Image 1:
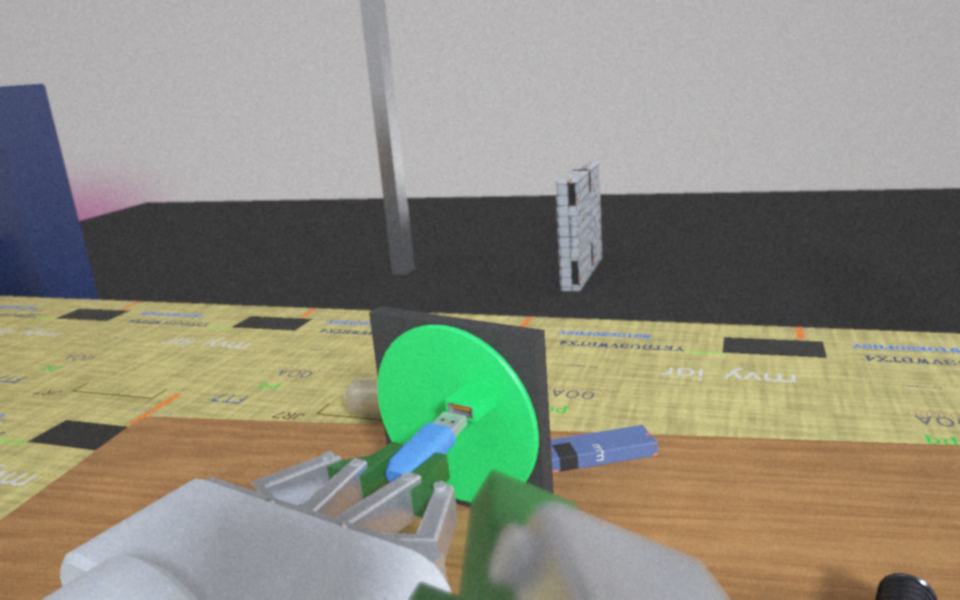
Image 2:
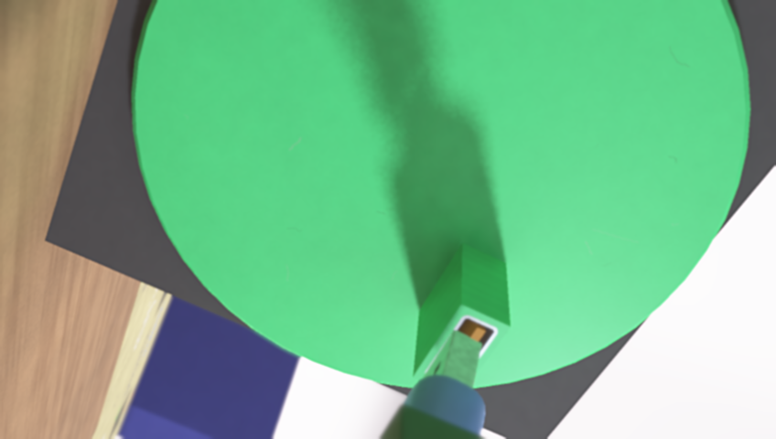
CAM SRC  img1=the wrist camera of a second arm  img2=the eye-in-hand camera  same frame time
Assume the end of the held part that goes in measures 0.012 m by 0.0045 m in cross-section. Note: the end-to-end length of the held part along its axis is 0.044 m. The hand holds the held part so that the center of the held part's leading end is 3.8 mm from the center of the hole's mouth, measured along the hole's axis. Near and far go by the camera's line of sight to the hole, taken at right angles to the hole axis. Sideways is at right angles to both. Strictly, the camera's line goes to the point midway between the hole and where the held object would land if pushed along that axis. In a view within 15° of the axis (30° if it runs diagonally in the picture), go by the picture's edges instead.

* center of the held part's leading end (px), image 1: [455, 417]
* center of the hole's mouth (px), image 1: [460, 410]
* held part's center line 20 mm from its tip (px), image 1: [430, 444]
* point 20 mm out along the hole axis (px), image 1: [433, 430]
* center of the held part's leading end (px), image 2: [449, 364]
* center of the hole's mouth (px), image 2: [460, 352]
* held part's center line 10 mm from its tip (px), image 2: [437, 409]
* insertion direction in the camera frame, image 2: [0.09, -0.50, 0.86]
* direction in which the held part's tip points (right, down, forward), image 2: [0.22, -0.45, 0.87]
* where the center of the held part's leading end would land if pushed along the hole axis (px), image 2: [449, 347]
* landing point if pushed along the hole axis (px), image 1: [460, 414]

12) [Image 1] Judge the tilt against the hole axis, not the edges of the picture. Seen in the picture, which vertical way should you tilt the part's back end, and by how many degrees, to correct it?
Up, 7°

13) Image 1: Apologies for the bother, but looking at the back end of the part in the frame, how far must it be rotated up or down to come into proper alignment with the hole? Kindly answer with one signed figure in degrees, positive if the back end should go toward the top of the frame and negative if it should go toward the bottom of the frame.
+7°

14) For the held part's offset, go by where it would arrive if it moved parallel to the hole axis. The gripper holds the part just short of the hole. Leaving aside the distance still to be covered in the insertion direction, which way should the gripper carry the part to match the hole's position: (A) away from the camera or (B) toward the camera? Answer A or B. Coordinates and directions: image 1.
B

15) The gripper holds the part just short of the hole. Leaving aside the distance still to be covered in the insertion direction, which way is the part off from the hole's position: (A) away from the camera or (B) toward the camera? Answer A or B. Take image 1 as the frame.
A
